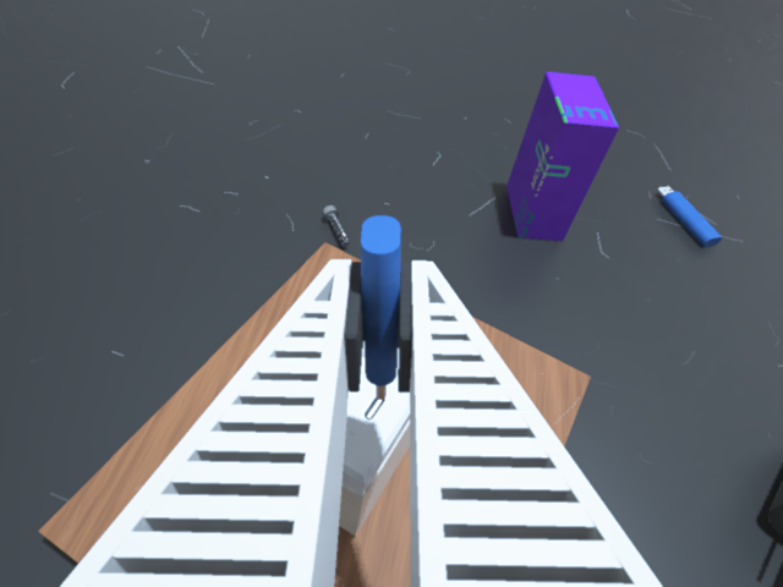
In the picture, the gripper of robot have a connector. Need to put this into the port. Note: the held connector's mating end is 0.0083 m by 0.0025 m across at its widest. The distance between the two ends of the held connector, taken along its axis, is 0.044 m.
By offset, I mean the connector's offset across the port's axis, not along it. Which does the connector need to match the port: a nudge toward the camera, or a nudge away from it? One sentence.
It needs a nudge away from the camera.
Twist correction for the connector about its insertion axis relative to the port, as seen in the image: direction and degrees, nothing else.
clockwise 29°
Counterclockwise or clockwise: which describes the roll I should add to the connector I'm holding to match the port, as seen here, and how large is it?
Clockwise, 29°.
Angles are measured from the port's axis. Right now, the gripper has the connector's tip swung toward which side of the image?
Right
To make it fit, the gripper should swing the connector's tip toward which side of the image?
Left
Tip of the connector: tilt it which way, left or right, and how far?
6° to the left
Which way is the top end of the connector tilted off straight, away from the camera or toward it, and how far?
Away from the camera, 5 degrees
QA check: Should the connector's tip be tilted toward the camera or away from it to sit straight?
The tip should be tilted 5° away from the camera.
